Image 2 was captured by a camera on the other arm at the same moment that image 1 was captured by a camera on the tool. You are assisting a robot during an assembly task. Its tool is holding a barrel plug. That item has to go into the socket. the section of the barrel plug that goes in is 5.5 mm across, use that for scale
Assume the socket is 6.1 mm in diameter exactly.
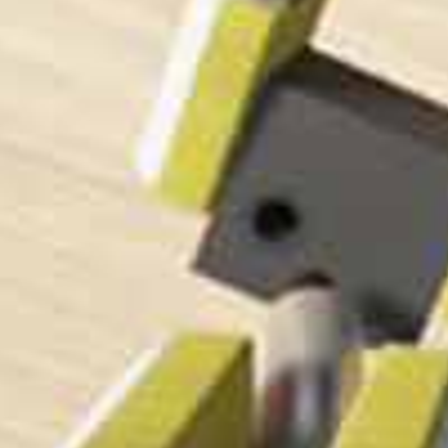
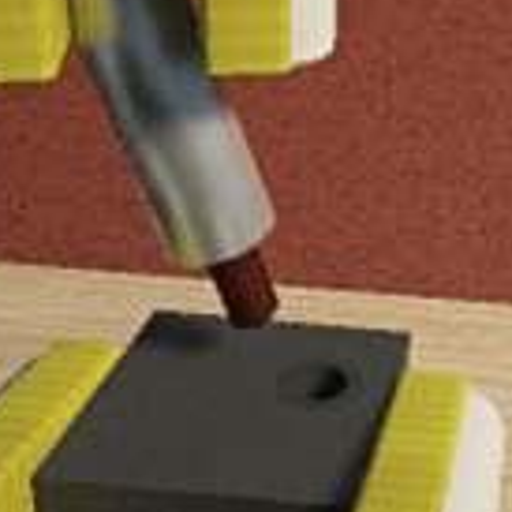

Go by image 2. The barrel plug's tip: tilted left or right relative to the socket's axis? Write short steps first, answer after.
Tip at [257, 317]
30 mm back along its center line: [156, 74]
If it were straight, that would be at [253, 59]
The difference has a component of 97.5 px left
At about 10.61 px/mm, that's 97.5 / 10.61 = 9.2 mm
Its rear end leans asin(9.2 / 30) = 18° that way, so its tip points right
Final answer: Right

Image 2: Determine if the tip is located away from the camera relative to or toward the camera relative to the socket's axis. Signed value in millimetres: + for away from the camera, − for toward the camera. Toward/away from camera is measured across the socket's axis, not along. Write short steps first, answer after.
Image 2: tip at [257, 317], socket at [319, 383]
Image 1: tip at [310, 287], socket at [276, 221]
Let g be the gap along the axis, d the offset away from image 2's camera, and s the offset to the right in image 2
s ≈ -6.5 mm
In image 2 it looks 7.3 mm out along the axis: 0.81 g + 0.59 d + 0.02 s = 7.3
In image 1 it looks 8.3 mm across the axis (right is positive): 0.53 d - 0.85 s = 8.3
Solving: g = 5.4 mm, d = 5.2 mm
Final answer: +5.2
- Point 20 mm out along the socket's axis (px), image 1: [214, 295]
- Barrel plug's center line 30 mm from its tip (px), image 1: [313, 433]
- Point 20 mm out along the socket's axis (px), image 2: [320, 217]
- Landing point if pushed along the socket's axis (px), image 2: [258, 359]
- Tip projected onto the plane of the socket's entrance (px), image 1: [323, 268]
